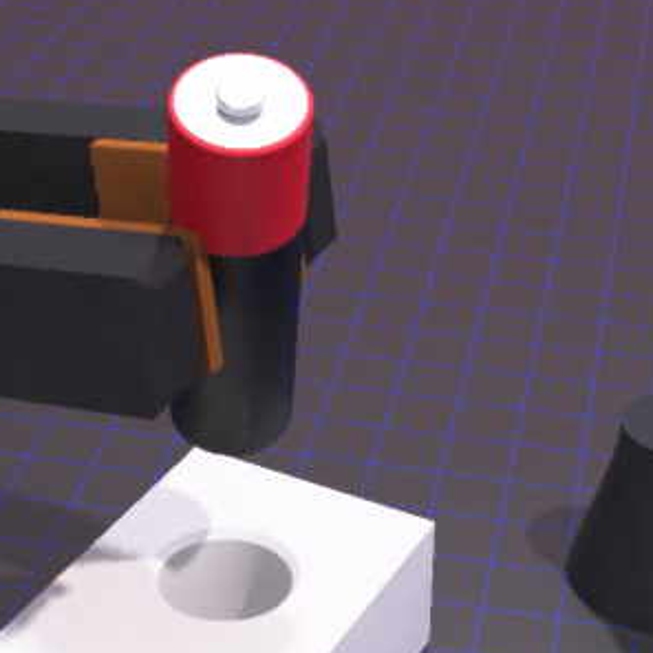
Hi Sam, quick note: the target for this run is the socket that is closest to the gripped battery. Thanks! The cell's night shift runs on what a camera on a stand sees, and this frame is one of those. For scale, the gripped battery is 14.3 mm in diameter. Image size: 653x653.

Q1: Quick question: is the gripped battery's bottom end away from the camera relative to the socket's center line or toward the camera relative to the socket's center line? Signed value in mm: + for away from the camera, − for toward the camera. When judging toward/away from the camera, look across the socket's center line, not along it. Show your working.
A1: Bottom at (230, 407), socket at (224, 572)
Gap along the axis ≈ 20.7 mm
Pushed straight in, it lands at (231, 554)
Its miss has a component of 18.4 px away from the camera
Scale that way ≈ 5.1 px/mm
Offset = 18.4 / 5.1 = 3.6 mm
Answer: 3.6
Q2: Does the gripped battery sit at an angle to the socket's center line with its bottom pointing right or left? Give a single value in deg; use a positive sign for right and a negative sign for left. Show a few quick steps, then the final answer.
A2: Bottom at (230, 407)
50 mm back along its center line: (240, 100)
If it were straight, that would be at (228, 2)
The difference has a component of 10.8 px right
At about 9.84 px/mm, that's 10.8 / 9.84 = 1.1 mm
Its rear end leans asin(1.1 / 50) = 1° that way, so its bottom points left
Answer: -1
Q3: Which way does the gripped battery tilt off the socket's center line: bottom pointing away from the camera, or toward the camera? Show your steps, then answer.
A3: If it were straight, the gripped battery would be seen about 58° from end-on
It's seen about 37° from end-on
Its rear end leans 58 - 37 = 21° toward the camera, so its bottom points away from the camera
Answer: away
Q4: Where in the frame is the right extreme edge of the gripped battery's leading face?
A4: (292, 408)
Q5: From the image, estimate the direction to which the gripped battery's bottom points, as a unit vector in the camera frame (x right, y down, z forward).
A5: [-0.02, 0.70, 0.72]
